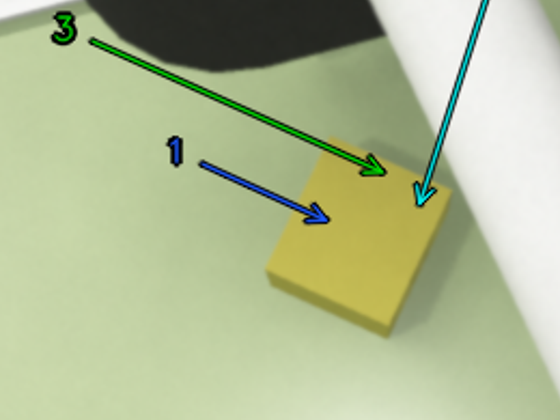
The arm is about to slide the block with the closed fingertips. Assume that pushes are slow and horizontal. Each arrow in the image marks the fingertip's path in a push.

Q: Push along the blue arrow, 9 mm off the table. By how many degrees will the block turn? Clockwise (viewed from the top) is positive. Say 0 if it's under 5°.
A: 0

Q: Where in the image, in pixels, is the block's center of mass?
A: (359, 239)

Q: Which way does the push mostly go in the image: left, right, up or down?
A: right

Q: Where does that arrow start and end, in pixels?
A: From (202, 163) to (325, 220)
